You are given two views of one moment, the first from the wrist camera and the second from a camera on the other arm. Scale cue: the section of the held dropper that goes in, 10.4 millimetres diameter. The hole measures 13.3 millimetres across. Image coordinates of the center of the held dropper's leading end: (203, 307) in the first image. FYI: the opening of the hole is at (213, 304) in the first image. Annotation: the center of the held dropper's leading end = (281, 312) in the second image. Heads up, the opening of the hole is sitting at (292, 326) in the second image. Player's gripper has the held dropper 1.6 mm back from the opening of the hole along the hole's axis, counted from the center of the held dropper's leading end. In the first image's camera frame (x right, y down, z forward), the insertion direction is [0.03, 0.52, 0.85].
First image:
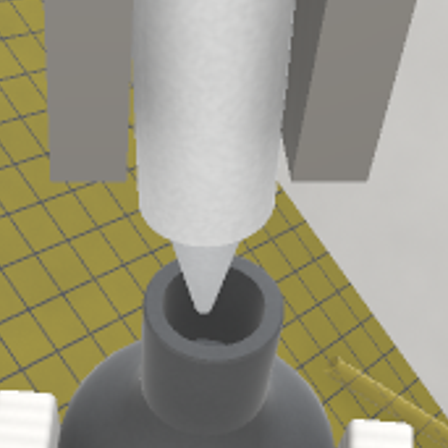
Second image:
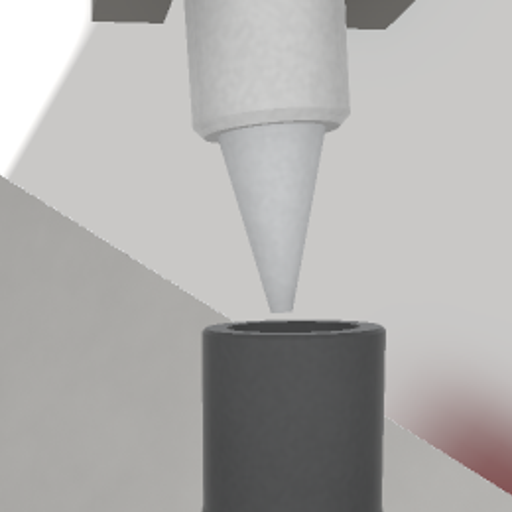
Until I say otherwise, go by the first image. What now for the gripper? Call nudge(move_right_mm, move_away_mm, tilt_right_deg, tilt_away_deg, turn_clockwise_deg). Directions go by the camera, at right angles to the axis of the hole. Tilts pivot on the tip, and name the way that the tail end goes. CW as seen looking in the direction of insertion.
nudge(1.2, 1.8, 3, -4, 0)

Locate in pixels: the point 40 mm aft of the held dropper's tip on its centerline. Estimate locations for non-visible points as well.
(210, 24)

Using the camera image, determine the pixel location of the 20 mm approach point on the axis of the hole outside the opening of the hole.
(227, 195)

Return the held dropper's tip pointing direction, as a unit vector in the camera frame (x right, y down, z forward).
[0.08, 0.59, 0.81]

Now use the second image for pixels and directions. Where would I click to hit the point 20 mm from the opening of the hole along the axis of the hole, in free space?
(294, 119)

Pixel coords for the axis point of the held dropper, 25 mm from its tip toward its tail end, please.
(266, 50)

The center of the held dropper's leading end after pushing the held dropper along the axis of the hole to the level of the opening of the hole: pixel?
(281, 328)

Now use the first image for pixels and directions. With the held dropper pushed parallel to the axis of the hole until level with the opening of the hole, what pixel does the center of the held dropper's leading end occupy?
(202, 314)

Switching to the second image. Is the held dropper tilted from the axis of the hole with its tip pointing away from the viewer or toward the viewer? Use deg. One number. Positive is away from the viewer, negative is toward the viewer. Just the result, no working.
-4

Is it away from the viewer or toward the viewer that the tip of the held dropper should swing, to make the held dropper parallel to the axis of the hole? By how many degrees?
away, 4 deg
